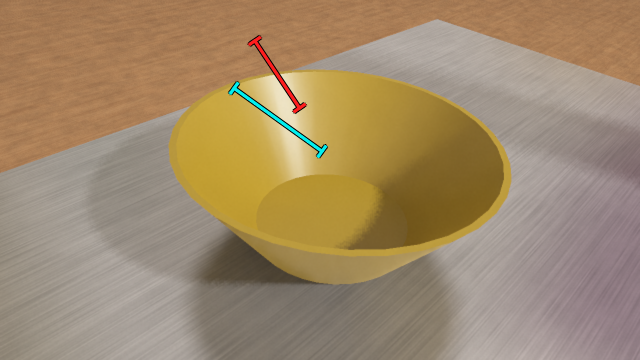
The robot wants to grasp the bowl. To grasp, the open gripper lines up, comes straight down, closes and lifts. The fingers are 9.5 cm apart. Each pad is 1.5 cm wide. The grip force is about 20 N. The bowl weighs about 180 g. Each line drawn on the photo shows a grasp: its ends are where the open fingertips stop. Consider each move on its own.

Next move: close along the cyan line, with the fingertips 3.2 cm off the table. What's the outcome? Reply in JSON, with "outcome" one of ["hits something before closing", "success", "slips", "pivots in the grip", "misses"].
{"outcome": "pivots in the grip"}

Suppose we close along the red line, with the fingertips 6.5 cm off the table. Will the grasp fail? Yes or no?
Yes
